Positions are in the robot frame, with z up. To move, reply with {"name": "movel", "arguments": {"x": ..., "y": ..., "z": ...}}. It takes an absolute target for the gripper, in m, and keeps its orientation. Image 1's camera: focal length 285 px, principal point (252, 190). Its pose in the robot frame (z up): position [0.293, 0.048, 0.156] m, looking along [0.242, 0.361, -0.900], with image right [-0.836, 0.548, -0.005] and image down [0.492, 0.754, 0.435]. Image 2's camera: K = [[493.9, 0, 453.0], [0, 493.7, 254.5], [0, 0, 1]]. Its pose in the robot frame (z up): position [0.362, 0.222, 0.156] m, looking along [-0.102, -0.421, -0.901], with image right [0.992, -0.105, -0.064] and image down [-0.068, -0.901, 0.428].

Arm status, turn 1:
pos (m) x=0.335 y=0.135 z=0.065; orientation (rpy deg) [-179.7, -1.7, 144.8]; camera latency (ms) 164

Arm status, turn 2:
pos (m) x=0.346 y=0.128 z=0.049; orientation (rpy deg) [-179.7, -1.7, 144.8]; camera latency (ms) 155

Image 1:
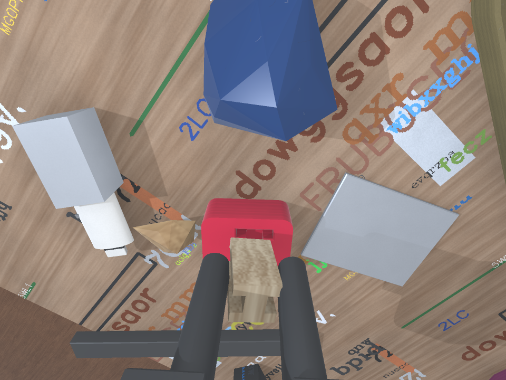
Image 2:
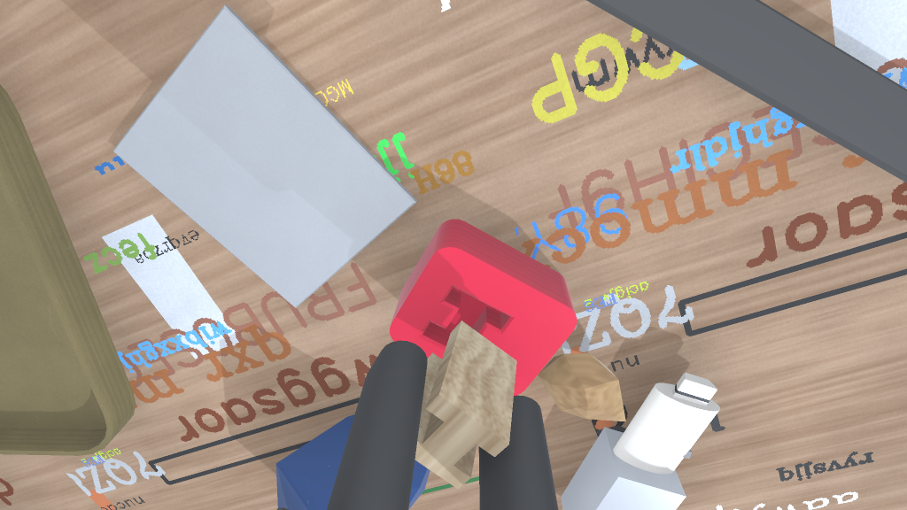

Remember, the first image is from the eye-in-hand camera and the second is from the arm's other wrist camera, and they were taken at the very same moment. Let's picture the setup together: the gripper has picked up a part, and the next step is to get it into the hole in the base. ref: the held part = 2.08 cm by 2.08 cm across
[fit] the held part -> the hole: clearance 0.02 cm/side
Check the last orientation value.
[-179.7, -1.7, 144.8]
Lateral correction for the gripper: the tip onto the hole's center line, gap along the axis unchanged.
{"name": "movel", "arguments": {"x": 0.345, "y": 0.133, "z": 0.049}}
